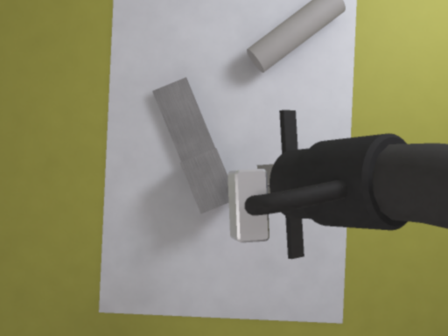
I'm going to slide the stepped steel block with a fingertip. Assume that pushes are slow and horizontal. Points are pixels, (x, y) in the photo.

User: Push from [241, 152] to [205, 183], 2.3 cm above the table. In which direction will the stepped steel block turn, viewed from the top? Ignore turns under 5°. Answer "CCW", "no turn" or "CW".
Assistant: CW
